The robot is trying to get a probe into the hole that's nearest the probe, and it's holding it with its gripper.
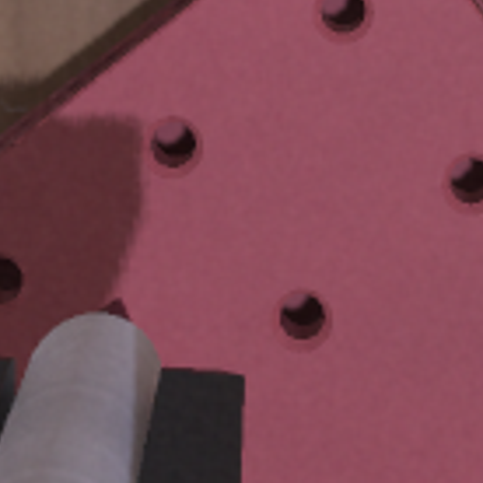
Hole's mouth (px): (172, 147)
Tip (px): (118, 302)
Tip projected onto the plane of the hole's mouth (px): (170, 158)
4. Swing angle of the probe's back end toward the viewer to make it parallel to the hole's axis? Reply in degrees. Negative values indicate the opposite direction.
-1
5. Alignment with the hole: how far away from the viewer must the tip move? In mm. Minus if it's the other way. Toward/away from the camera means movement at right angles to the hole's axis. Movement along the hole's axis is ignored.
-1.2
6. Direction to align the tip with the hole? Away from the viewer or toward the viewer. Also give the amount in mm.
1.2 mm toward
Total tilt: 2 degrees
